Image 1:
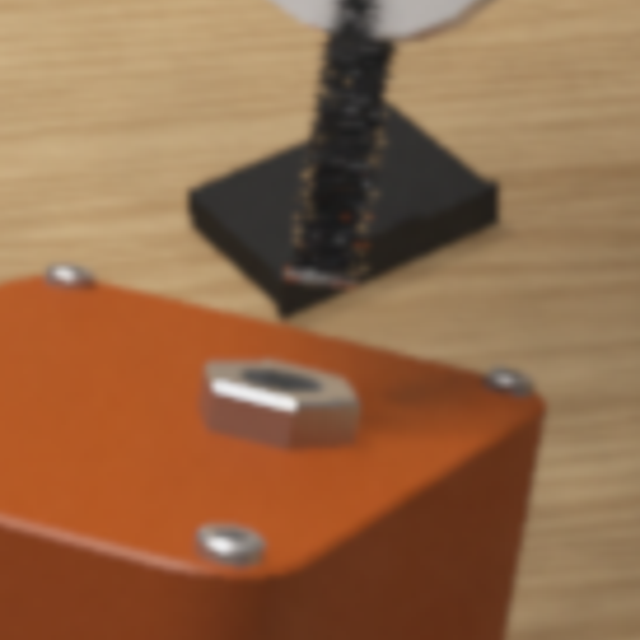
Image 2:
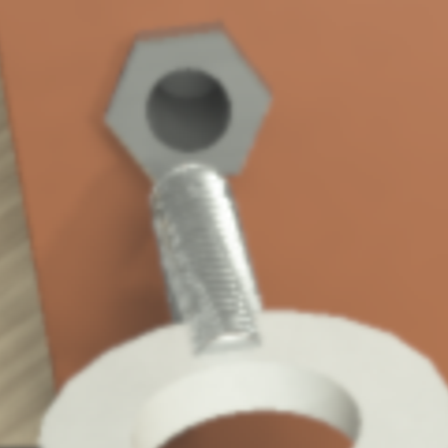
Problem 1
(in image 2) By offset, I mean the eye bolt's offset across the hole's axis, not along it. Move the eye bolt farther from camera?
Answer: No

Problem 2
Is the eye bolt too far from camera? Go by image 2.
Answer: Yes

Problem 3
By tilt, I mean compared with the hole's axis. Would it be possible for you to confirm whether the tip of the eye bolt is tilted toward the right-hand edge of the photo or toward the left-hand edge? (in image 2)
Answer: It is tilted toward the left-hand edge.

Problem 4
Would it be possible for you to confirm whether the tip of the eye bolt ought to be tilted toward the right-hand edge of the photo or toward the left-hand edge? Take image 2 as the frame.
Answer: It ought to be tilted toward the right-hand edge.

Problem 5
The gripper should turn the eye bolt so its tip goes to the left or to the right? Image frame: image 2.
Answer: So the tip goes to the right.

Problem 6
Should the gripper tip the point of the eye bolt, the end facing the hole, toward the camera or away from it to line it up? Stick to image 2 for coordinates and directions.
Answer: Away from it

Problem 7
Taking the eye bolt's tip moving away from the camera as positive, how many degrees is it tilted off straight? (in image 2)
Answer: -12°
